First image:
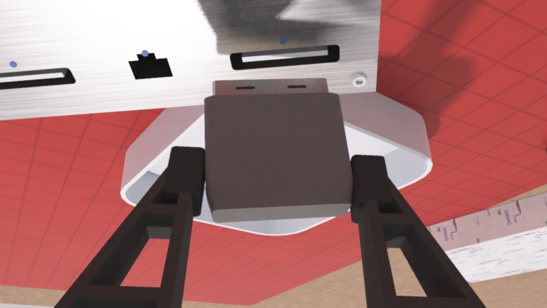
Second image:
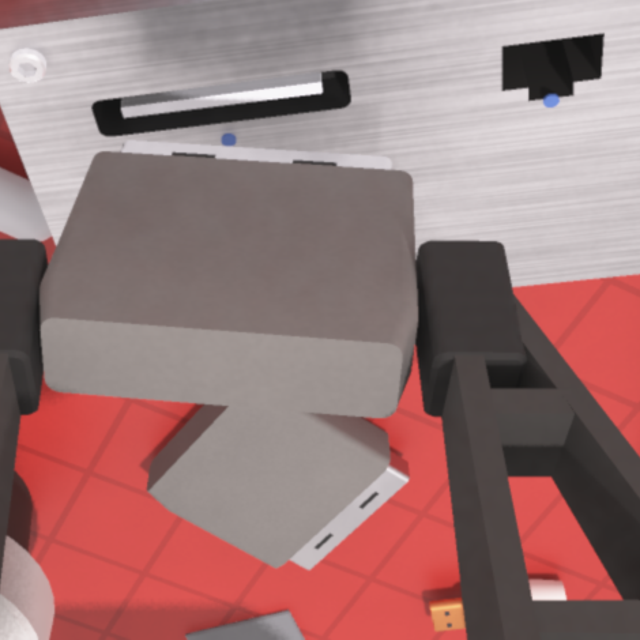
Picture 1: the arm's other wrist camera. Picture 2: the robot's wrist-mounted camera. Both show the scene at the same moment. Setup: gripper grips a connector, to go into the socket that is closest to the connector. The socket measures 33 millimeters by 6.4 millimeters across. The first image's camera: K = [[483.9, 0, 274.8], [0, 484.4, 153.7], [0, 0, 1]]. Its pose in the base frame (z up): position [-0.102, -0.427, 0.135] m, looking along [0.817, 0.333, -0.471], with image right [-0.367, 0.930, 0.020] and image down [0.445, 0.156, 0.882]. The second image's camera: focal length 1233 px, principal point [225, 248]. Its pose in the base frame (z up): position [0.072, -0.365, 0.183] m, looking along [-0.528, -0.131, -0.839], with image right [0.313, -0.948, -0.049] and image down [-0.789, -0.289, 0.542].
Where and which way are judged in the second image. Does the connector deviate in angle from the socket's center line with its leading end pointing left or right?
right
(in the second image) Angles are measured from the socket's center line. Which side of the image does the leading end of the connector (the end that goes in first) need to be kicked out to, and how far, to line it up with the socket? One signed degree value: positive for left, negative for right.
6°
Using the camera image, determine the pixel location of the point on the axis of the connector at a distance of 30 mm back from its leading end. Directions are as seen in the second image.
[228, 313]
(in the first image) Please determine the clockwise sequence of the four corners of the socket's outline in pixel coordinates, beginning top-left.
[228, 53], [339, 44], [339, 61], [232, 70]
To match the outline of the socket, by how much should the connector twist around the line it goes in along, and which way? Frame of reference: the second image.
Anticlockwise, 10°.
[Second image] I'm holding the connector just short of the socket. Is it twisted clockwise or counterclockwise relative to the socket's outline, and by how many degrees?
Clockwise, 10 degrees.
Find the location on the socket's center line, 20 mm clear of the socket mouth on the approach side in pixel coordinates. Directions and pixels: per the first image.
[285, 101]
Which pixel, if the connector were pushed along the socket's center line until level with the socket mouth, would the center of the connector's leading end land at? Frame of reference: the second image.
[254, 101]
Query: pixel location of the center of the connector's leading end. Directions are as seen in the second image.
[255, 168]
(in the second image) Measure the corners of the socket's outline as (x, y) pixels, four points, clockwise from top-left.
[88, 101], [347, 68], [352, 107], [101, 138]
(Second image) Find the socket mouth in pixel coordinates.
[220, 104]
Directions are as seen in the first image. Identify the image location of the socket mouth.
[284, 57]
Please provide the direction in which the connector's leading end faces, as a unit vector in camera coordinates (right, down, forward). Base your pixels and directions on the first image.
[-0.08, -0.88, 0.46]
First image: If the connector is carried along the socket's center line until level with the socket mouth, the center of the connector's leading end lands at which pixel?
[270, 58]
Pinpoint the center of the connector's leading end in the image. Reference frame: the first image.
[269, 84]
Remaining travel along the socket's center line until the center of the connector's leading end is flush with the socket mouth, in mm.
12.3 mm
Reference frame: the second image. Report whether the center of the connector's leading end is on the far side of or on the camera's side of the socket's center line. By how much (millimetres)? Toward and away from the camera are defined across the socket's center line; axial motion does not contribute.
camera's side, 0.5 mm
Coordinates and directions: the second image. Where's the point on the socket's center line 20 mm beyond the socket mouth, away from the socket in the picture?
[219, 217]
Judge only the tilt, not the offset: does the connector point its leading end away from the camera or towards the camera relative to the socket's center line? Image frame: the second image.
away
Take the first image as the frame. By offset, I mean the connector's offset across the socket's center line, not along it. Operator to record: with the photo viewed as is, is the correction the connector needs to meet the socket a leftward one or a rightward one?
Rightward
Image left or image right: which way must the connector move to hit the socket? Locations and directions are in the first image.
Image right
